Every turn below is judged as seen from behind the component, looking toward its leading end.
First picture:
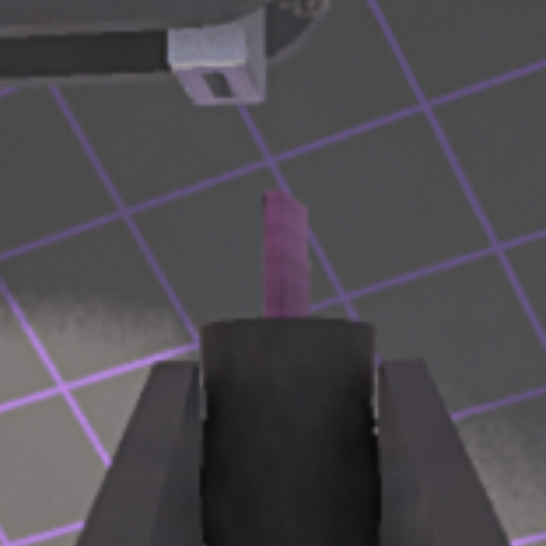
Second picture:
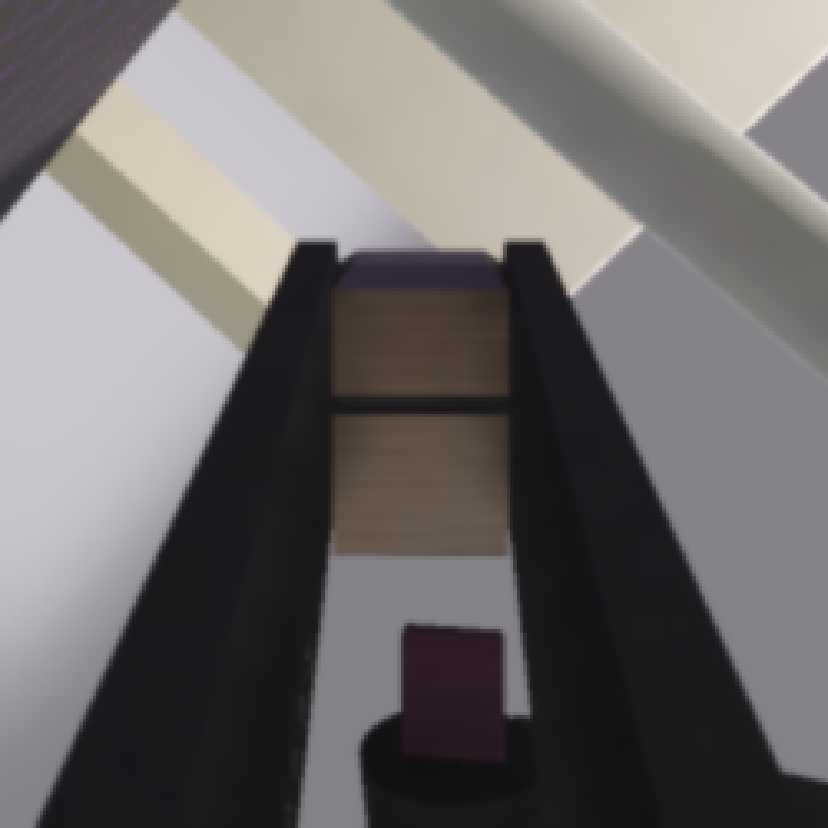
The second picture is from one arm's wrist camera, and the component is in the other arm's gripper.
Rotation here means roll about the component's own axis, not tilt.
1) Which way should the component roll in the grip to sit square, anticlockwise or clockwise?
clockwise

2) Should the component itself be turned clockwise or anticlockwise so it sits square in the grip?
clockwise
